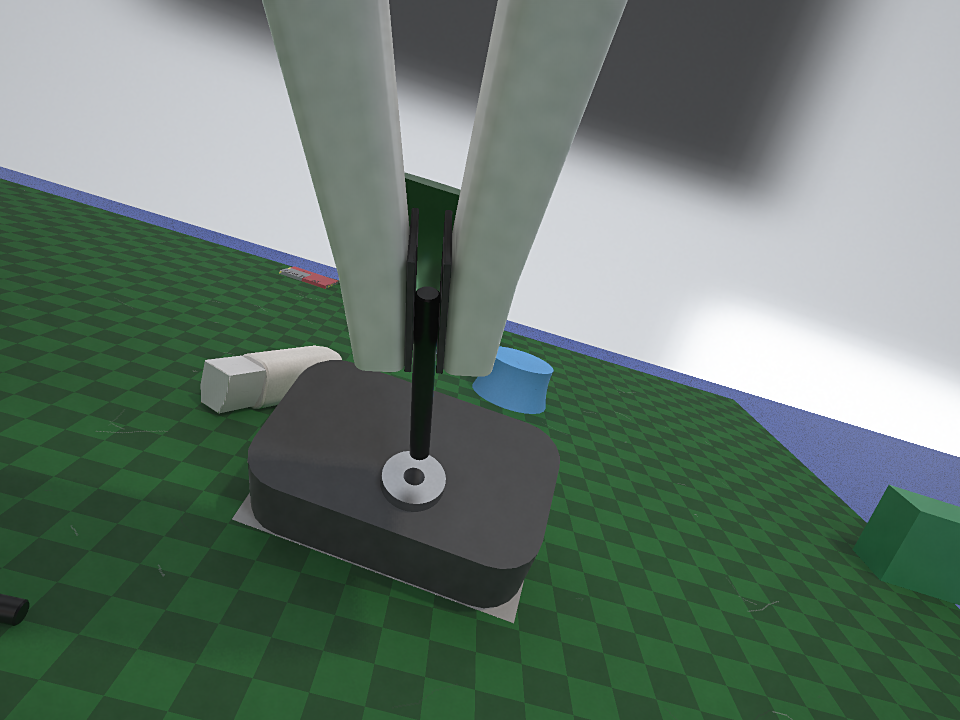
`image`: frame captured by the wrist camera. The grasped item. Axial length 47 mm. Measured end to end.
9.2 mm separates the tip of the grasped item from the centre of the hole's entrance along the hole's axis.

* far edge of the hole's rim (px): [416, 467]
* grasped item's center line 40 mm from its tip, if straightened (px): [448, 323]
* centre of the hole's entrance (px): [414, 476]
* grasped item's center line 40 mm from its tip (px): [426, 320]
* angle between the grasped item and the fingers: 0°

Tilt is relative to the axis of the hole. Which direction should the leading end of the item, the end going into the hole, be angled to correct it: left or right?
left

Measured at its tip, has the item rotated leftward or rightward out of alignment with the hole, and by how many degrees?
Rightward, 6°
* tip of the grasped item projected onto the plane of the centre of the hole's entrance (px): [414, 476]
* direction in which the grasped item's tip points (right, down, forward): [-0.09, 0.72, 0.69]
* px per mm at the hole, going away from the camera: 3.4
